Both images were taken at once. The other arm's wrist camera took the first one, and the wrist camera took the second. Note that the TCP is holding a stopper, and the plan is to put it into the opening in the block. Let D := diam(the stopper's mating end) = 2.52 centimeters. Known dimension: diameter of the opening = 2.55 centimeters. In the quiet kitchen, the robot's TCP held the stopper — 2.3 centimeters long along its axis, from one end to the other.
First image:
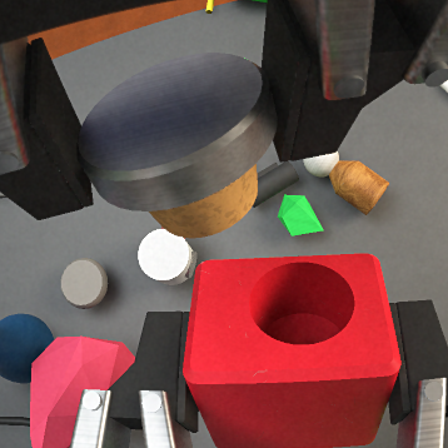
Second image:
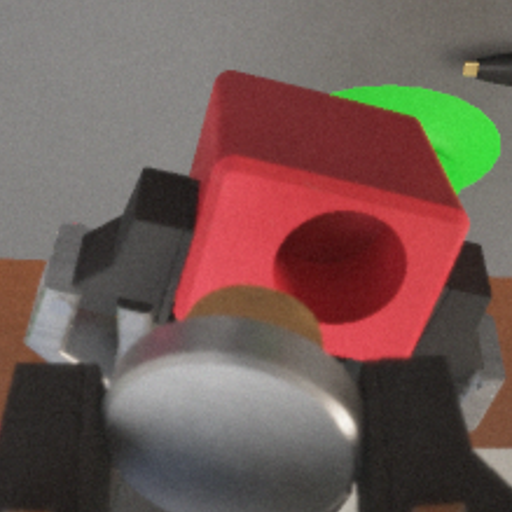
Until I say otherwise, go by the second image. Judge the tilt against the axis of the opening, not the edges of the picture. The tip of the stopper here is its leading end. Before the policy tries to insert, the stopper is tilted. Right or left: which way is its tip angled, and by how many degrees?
Right, 10.6 degrees
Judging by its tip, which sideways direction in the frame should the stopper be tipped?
Left
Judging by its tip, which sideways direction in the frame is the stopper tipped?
Right
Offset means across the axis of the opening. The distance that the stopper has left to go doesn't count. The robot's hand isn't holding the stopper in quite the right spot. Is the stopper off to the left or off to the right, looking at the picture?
It's off to the left.
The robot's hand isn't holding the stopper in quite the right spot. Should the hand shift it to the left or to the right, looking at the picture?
It should shift it to the right.
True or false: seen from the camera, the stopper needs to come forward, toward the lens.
False
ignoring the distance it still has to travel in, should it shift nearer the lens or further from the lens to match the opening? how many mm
further from the lens, 10.3 mm
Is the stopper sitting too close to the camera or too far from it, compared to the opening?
Too close
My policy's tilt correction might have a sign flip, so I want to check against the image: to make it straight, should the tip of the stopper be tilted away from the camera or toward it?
The tip should be tilted away from the camera.
